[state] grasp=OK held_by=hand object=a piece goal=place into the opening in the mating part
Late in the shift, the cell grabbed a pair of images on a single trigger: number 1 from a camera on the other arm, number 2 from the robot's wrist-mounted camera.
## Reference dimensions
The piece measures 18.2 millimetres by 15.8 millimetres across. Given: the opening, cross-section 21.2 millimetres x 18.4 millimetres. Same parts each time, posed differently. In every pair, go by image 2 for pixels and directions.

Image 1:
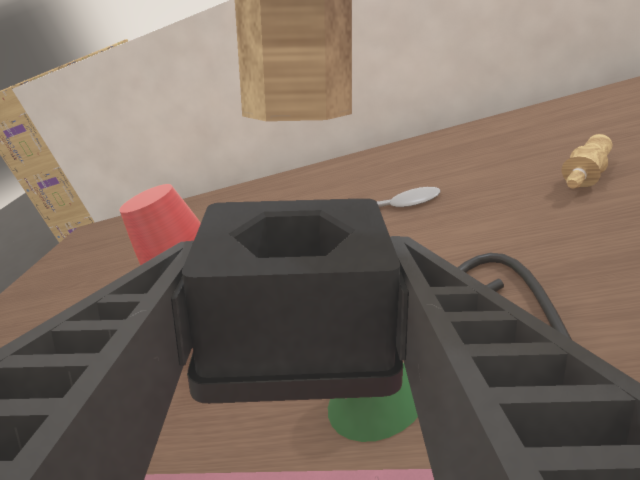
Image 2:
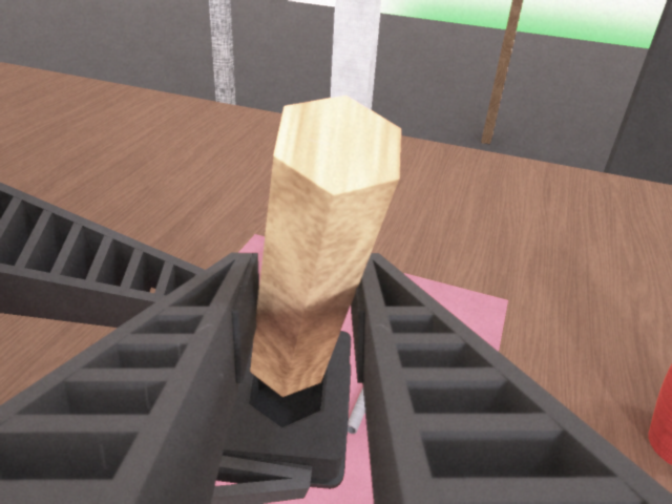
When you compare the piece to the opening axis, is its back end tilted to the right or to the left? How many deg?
6° right
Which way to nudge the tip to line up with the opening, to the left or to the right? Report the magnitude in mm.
0.6 mm left
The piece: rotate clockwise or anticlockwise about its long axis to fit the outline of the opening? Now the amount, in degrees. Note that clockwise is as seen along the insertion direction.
1° anticlockwise
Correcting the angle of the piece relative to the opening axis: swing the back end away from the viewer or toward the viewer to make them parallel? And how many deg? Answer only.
1° away
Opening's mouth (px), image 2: (287, 386)
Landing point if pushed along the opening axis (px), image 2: (289, 392)
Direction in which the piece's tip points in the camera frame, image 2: [-0.17, 0.56, 0.81]

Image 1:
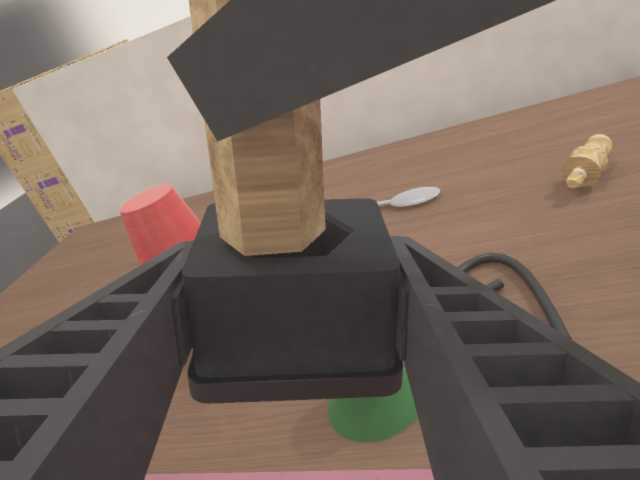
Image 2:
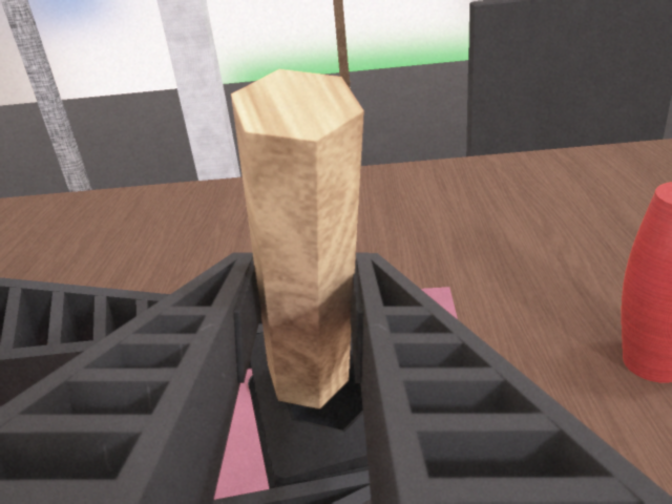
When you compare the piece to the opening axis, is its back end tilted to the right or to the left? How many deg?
0°
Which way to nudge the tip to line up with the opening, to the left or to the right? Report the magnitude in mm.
4.7 mm right
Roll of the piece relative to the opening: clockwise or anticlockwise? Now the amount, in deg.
3° anticlockwise
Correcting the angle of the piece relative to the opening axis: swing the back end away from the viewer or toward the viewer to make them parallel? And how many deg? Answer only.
2° toward
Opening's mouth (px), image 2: (329, 384)
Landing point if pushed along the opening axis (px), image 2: (307, 376)
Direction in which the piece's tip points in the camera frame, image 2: [-0.01, 0.69, 0.73]

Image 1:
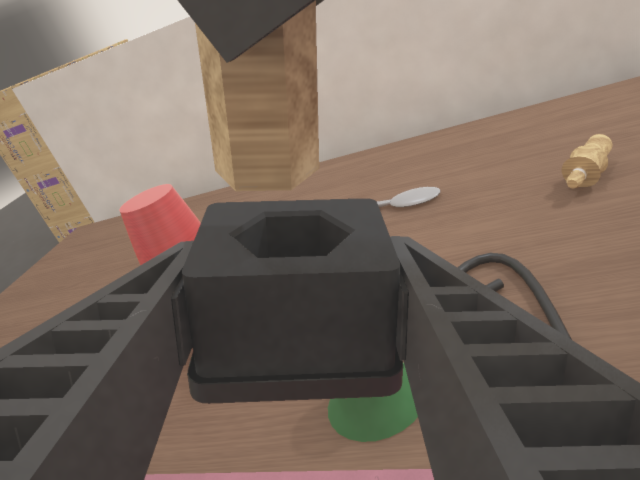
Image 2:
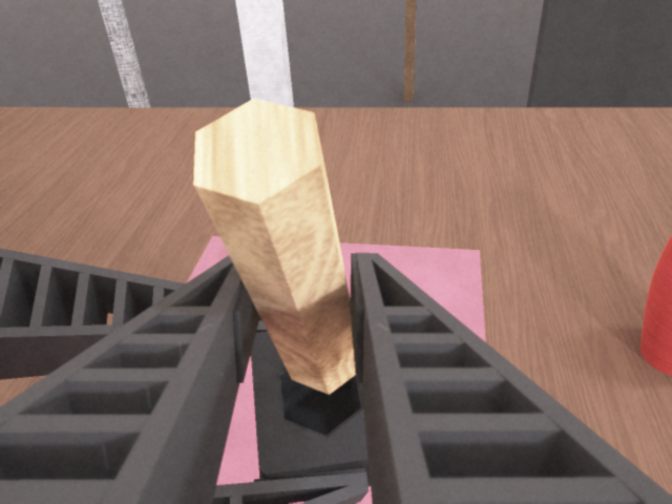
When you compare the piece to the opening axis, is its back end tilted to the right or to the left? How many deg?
7° left
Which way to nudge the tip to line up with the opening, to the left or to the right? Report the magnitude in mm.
1.2 mm left
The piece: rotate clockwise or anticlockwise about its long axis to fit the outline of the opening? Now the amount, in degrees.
2° anticlockwise
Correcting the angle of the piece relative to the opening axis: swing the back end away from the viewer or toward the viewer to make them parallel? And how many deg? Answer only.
0°
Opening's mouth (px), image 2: (319, 390)
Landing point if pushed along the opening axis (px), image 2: (324, 374)
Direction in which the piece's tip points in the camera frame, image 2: [0.11, 0.54, 0.83]
